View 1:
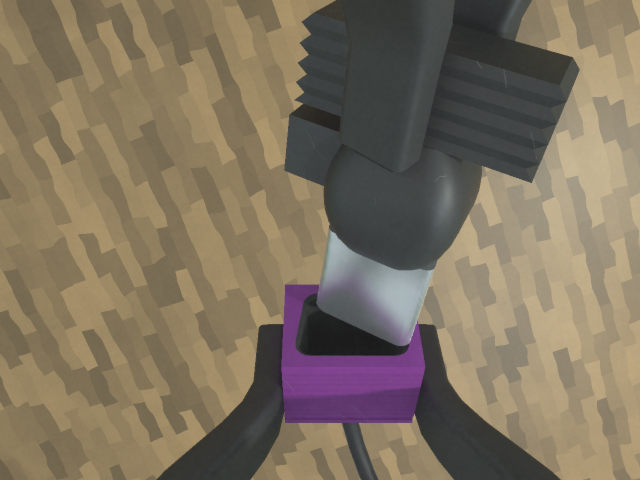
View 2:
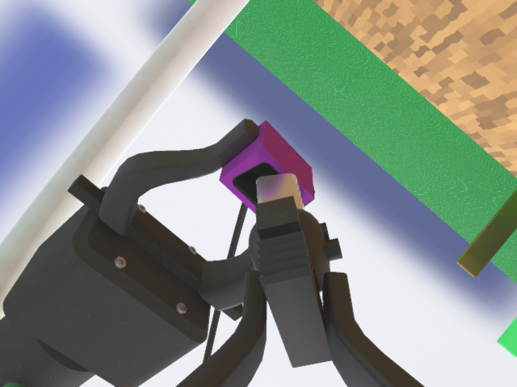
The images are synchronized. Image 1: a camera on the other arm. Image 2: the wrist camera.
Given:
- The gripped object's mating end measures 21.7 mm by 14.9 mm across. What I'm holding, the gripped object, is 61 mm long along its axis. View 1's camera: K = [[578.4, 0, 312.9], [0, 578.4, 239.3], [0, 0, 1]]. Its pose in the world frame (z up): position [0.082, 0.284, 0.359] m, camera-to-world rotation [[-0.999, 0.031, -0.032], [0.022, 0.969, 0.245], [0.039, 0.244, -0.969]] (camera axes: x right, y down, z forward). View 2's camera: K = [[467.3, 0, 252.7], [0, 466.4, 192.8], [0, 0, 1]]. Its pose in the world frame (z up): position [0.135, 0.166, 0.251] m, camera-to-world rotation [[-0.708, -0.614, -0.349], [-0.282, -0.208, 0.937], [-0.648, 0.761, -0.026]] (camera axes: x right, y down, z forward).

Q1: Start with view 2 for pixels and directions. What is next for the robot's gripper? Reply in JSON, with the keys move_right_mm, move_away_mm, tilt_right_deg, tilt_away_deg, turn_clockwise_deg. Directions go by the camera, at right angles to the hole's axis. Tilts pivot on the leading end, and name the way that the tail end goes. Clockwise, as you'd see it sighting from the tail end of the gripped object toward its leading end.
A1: {"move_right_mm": -5.6, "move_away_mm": -1.1, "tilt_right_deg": -7, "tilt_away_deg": -2, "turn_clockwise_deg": -28}
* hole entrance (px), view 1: (350, 322)
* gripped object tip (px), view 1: (371, 307)
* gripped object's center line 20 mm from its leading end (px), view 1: (389, 238)
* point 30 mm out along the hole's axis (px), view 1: (358, 220)
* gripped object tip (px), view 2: (280, 194)
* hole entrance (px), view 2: (266, 189)
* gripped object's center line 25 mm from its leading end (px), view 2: (287, 238)
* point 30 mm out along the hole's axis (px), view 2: (261, 239)
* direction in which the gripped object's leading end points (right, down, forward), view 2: [-0.04, -0.59, 0.81]
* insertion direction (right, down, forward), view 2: [0.08, -0.56, 0.83]
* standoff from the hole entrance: 1 mm
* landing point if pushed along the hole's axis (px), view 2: (280, 192)
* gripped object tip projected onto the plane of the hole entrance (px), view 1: (371, 311)
